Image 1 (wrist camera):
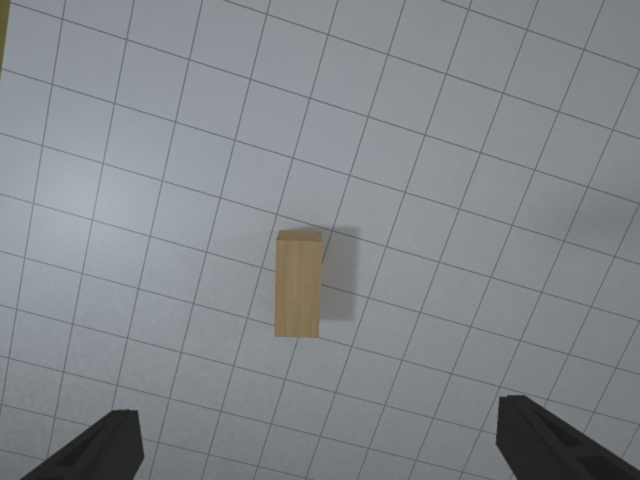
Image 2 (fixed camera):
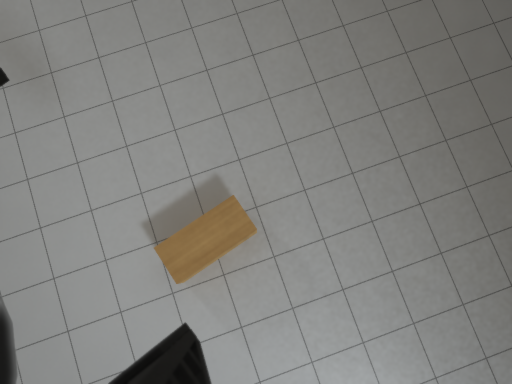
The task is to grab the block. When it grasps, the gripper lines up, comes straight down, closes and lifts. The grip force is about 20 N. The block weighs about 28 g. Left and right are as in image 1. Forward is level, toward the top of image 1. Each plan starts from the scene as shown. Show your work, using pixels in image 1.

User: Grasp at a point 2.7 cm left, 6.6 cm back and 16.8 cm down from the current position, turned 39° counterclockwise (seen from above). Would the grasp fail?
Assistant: Open fingertips: [224, 389] and [325, 309]
Their height above the table: 1.2 cm
Way in: a finger hits the block at [319, 311].
Answer: Yes

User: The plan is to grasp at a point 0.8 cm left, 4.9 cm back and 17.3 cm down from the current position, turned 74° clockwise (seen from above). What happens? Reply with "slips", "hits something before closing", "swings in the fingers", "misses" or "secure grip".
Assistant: Open fingertips: [282, 261] and [322, 380]
Their height above the table: 0.7 cm
Way in: a finger hits the block at [290, 267].
Answer: hits something before closing

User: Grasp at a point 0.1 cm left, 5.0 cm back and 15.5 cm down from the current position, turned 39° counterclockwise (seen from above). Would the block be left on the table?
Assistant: Open fingertips: [261, 378] and [369, 292]
Their height above the table: 2.4 cm
Way in: clear.
The fingers overlap it by 0.4 cm from their tips.
They only catch its edge, so the first finger pushes it aside.
Answer: Yes.

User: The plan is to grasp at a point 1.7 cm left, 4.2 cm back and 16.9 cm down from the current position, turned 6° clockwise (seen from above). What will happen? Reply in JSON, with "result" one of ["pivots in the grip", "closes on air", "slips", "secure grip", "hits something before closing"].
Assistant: Open fingertips: [221, 311] and [356, 319]
Their height above the table: 1.0 cm
Way in: clear.
The fingers overlap it by 1.8 cm from their tips.
Width at the pads: 2.7 cm
Once gripped, the pads press on it head-on.
Weight: about 28 g
Center of mass: [298, 282], 2.7 cm horizontally from the middle of where it's gripped
The pads can hold that.
Answer: {"result": "secure grip"}

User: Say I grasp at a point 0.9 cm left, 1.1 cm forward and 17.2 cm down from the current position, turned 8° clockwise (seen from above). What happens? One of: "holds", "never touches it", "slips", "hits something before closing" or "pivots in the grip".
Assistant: Open fingertips: [230, 227] and [369, 242]
Their height above the table: 0.7 cm
Way in: clear.
The fingers overlap it by 2.1 cm from their tips.
Width at the pads: 2.7 cm
Once gripped, the pads press on it head-on.
Weight: about 28 g
Center of mass: [298, 282], 2.9 cm horizontally from the middle of where it's gripped
The pads can hold that.
Answer: holds
